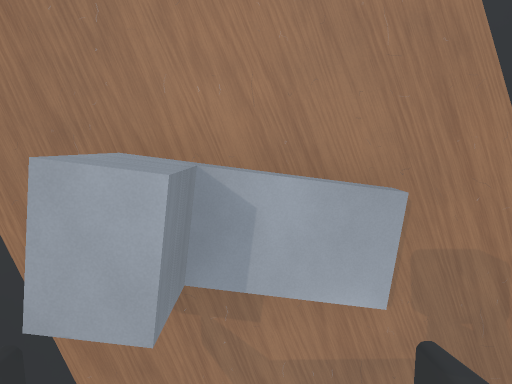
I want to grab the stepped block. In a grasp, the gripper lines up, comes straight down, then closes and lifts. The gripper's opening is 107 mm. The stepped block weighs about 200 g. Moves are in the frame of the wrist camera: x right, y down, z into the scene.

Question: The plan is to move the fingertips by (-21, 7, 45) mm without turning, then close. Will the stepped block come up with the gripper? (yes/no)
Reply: no

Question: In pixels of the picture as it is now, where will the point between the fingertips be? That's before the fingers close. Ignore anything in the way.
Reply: (180, 326)

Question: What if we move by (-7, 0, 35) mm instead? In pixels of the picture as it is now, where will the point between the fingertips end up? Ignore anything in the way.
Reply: (210, 318)

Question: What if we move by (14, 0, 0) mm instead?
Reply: (272, 367)

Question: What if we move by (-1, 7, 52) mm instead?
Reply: (231, 320)

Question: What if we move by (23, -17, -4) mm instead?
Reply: (307, 309)

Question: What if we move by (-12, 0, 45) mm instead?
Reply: (203, 309)

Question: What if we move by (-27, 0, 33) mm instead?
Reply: (156, 320)
